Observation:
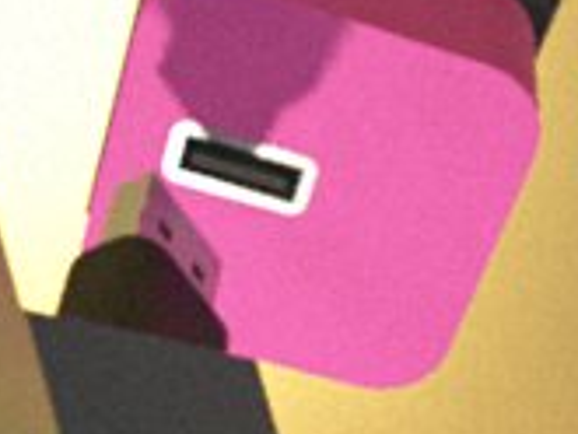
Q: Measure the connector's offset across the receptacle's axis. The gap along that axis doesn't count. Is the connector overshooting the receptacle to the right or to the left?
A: left
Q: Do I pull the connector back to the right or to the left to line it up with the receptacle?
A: right
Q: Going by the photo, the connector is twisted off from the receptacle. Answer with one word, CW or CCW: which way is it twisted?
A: CW
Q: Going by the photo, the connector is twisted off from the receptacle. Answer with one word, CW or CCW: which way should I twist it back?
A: CCW
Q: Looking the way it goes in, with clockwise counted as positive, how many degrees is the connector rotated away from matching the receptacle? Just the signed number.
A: +43.2
